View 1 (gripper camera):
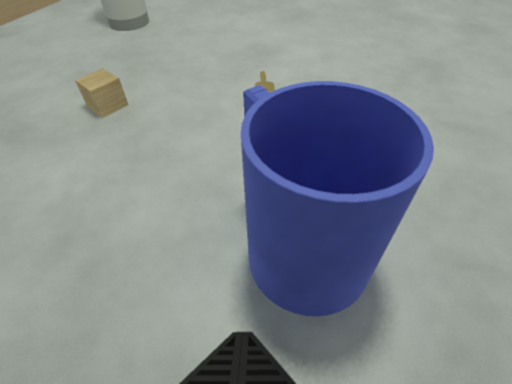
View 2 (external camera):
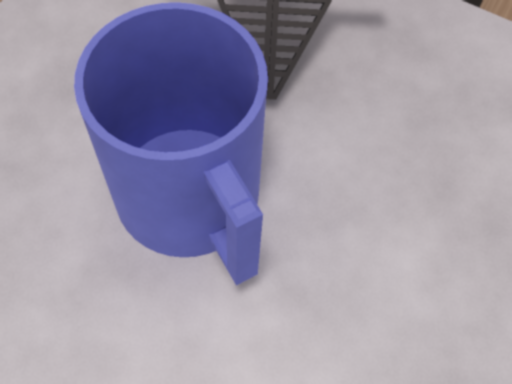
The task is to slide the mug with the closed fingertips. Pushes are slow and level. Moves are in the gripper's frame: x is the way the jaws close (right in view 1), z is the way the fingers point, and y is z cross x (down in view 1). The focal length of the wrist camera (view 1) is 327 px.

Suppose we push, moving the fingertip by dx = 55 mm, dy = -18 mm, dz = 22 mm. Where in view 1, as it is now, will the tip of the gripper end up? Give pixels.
(338, 290)

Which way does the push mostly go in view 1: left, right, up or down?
right

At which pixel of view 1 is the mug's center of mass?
(309, 207)

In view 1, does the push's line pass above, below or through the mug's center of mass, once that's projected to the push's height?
Below it

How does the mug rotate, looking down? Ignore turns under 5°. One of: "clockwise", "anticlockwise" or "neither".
anticlockwise
